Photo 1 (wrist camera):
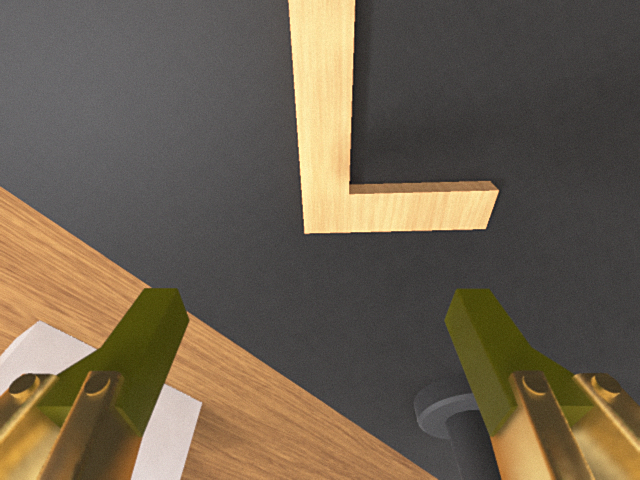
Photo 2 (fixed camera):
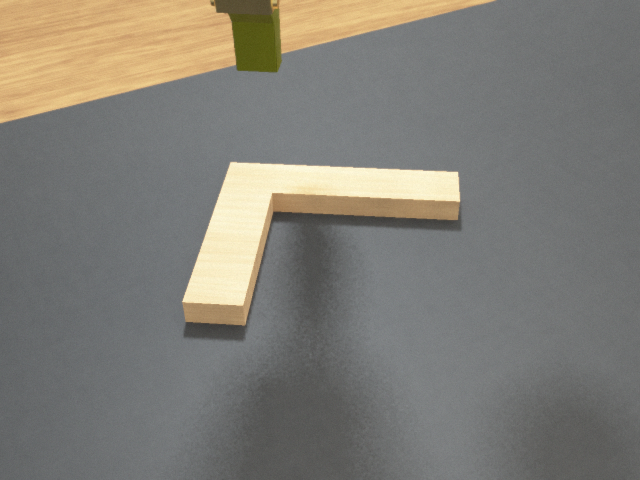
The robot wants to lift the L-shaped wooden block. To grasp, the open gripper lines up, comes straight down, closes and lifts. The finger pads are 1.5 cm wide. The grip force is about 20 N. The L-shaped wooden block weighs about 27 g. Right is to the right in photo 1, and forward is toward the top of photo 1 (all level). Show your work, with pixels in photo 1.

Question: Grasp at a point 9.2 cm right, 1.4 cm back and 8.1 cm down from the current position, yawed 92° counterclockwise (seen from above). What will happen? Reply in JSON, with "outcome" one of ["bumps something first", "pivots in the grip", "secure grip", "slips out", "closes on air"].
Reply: Open fingertips: (516, 129) and (471, 261)
Their height above the table: 0.6 cm
Way in: clear.
The fingers overlap it by 0.4 cm from their tips.
Width at the pads: 2.2 cm
Once gripped, the pads press on it head-on.
Weight: about 27 g
Center of mass: (365, 165), 6.9 cm horizontally from the middle of where it's gripped
The pads can hold that.
Answer: {"outcome": "secure grip"}
